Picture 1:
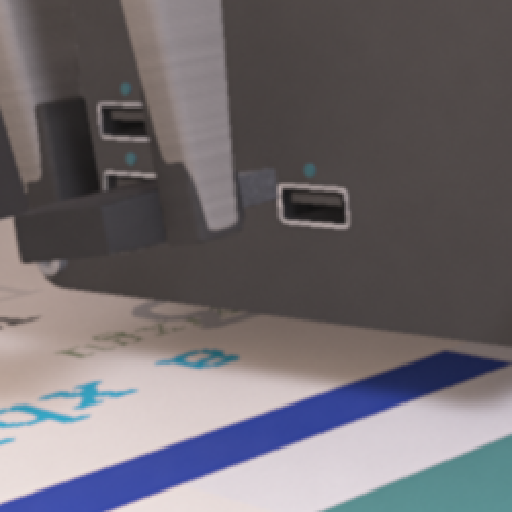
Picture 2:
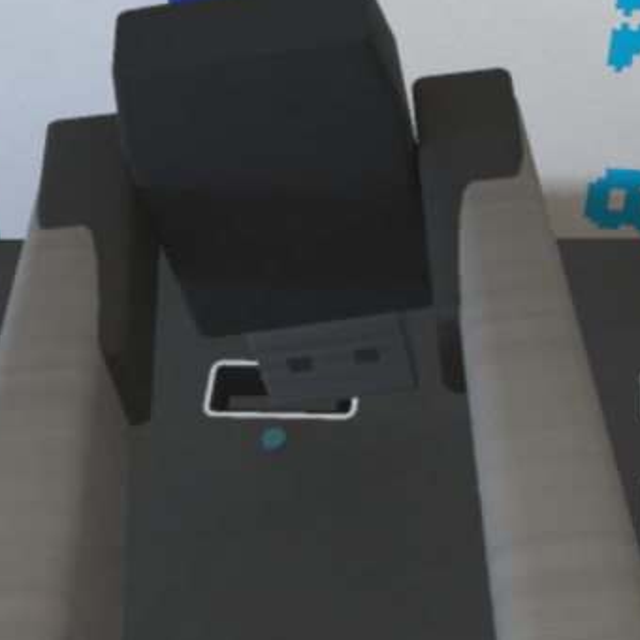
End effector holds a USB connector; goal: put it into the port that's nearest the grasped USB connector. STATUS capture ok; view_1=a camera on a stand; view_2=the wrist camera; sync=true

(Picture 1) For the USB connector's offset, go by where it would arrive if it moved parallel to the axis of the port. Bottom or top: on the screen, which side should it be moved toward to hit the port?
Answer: bottom

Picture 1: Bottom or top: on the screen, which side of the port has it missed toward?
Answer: top

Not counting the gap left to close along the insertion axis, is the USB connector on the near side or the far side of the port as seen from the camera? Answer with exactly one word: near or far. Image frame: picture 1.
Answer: far

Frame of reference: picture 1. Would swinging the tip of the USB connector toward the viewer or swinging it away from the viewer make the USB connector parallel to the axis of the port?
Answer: toward

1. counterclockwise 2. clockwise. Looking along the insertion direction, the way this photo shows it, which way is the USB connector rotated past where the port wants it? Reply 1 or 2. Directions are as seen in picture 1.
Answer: 1

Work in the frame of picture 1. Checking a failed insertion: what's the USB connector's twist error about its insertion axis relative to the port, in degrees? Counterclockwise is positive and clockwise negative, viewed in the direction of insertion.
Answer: 8.3°
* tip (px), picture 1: [246, 186]
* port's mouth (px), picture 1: [313, 206]
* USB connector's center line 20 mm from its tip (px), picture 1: [156, 210]
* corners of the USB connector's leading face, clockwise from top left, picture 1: [213, 175], [275, 167], [280, 198], [218, 205]
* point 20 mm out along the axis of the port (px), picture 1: [221, 232]
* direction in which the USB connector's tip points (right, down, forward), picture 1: [0.59, -0.08, 0.80]
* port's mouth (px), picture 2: [282, 389]
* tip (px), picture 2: [345, 378]
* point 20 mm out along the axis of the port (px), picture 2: [244, 238]
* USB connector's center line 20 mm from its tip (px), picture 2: [297, 219]
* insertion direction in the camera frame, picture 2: [0.14, 0.66, 0.73]
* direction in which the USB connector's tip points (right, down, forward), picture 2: [0.19, 0.65, 0.73]
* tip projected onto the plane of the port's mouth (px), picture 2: [354, 426]
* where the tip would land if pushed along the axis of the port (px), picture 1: [277, 178]
